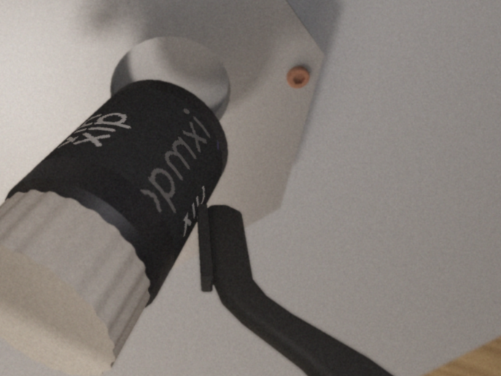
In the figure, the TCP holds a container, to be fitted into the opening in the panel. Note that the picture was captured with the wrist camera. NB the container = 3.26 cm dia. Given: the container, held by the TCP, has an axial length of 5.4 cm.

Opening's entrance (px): (170, 93)
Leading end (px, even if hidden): (167, 136)
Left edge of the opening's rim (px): (110, 92)
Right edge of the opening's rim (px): (230, 95)
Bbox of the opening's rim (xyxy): [110, 36, 230, 143]
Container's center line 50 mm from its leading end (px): (44, 294)
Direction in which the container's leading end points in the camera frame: [0.39, -0.54, 0.75]
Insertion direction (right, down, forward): [0.00, -0.57, 0.82]
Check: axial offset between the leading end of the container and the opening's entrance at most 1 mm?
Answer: No
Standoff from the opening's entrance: 20.6 mm
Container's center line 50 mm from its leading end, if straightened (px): (162, 311)
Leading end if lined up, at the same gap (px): (169, 133)
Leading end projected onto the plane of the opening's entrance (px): (168, 96)
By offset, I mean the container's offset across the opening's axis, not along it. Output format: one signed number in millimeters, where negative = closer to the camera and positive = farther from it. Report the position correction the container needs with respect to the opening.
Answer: -0.8
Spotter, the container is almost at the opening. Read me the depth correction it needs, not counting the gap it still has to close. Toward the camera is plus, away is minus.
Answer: +0.8 mm
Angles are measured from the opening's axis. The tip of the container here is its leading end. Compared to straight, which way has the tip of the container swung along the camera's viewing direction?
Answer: Toward the camera
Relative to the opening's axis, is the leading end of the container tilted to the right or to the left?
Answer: Right
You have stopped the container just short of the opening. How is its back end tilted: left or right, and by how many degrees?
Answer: Left, 23°
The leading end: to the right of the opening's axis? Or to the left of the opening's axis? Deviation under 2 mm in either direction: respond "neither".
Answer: neither
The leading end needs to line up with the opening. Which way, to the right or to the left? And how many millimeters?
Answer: Right, 0.5 mm
